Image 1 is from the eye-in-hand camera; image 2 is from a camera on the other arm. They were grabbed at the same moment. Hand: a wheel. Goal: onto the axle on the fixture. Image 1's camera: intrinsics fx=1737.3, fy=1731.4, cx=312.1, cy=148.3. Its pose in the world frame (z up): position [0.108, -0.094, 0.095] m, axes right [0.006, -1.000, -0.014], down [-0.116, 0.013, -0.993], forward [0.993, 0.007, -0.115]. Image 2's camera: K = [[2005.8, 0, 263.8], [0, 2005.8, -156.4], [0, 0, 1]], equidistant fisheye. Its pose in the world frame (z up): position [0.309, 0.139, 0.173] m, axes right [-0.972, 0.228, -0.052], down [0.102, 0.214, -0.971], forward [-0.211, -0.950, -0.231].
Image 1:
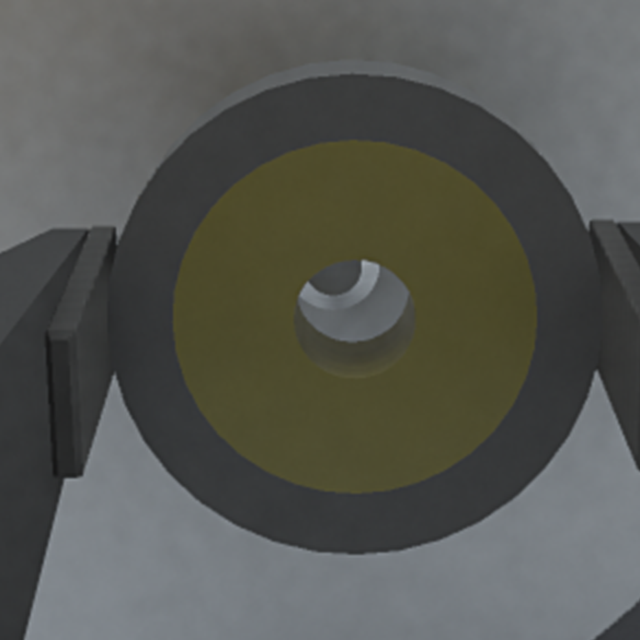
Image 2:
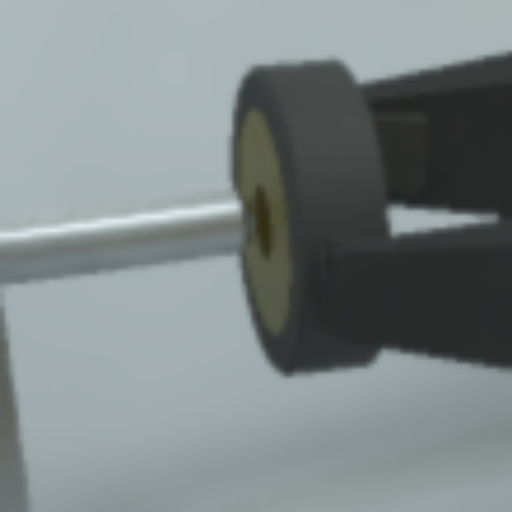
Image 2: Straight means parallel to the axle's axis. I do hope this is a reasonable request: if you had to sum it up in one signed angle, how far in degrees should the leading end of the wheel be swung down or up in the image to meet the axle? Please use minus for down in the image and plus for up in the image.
-2°
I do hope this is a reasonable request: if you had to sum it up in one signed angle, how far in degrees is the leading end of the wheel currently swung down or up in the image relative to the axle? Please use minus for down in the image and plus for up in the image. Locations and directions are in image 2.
+2°
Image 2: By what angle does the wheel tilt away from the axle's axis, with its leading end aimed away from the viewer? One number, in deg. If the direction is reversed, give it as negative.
-1
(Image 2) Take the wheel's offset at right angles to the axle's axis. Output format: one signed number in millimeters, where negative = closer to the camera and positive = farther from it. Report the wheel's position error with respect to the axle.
2.1
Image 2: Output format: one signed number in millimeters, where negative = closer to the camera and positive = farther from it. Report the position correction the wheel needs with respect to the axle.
-2.1
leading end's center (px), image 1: [352, 287]
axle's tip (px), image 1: [333, 267]
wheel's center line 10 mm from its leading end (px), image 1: [354, 315]
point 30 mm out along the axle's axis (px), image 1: [335, 342]
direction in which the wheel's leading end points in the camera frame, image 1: [0.01, -0.16, 0.99]
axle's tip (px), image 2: [249, 219]
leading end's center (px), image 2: [263, 222]
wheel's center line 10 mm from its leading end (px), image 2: [337, 214]
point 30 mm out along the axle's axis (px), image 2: [469, 186]
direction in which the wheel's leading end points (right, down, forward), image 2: [-0.97, 0.06, -0.22]
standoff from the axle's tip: 2.1 mm
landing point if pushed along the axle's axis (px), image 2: [247, 224]
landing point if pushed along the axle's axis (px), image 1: [352, 282]
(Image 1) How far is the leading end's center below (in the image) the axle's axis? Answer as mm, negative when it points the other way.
1.4
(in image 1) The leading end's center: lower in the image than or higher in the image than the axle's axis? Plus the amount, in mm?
1.4 mm lower
